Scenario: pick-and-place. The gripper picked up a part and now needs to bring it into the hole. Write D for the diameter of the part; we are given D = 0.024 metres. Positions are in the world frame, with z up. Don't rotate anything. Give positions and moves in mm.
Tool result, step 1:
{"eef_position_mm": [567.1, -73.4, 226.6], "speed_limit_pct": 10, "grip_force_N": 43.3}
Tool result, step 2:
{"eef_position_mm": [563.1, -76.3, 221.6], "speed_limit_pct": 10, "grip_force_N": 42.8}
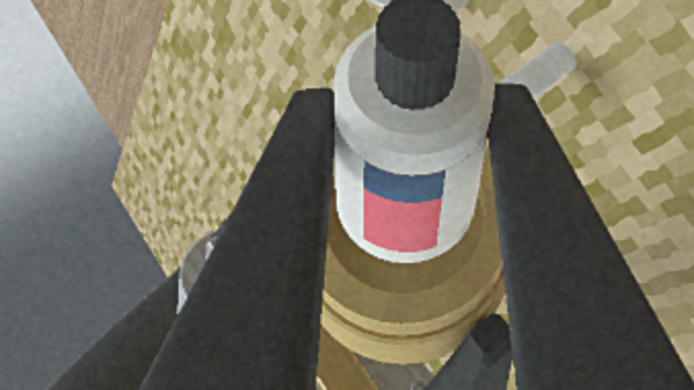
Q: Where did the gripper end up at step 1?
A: [567.1, -73.4, 226.6]
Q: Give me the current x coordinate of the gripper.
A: 563.1
